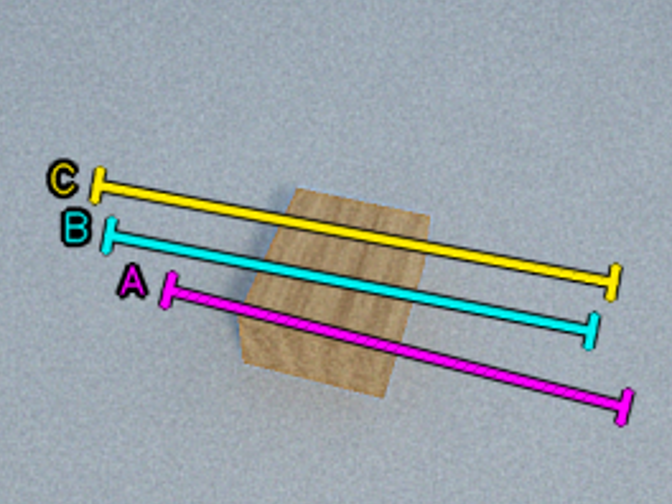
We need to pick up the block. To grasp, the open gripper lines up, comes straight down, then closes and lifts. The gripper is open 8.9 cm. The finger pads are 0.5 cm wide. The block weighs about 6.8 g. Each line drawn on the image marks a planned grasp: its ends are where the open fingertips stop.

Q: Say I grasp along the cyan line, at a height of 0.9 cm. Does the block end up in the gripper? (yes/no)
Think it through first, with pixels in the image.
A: Open fingertips: (109, 235) and (591, 331)
Way in: clear.
The fingers overlap it by 0.5 cm from their tips.
Width at the pads: 2.5 cm
Once gripped, the pads press on it head-on.
Weight: about 6.8 g
Center of mass: (338, 288), 0.0 cm horizontally from the middle of where it's gripped
The pads can hold that.
Answer: yes
